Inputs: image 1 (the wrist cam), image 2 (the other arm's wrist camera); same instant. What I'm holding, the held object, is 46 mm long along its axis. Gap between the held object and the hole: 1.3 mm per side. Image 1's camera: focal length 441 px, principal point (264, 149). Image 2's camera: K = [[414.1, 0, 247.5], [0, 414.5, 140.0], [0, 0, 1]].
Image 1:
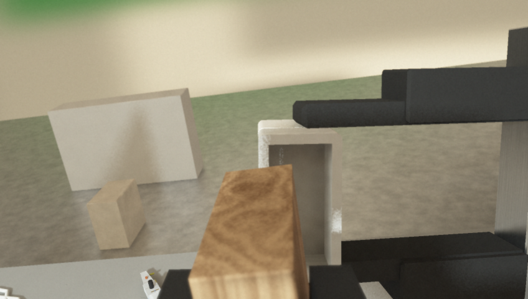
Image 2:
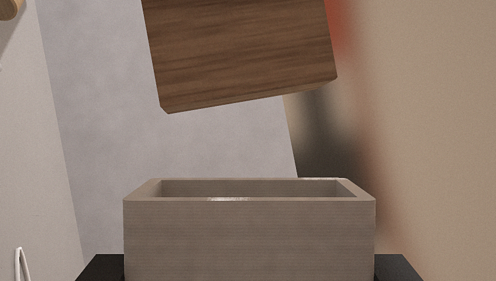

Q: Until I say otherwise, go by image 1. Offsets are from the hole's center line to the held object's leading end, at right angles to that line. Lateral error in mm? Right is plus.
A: -10.2 mm

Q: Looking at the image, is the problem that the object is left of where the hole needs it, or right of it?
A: It's left of it.

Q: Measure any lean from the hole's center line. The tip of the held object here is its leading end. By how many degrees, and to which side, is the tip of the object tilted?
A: 6° to the right

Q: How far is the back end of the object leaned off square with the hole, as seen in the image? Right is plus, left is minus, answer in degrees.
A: -6°

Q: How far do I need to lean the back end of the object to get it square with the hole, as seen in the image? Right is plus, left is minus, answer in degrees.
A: 6°

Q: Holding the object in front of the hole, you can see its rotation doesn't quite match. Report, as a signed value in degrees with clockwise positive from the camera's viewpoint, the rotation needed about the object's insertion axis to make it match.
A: +7 degrees

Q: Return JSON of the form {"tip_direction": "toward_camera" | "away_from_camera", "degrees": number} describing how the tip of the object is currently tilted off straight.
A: {"tip_direction": "toward_camera", "degrees": 9}
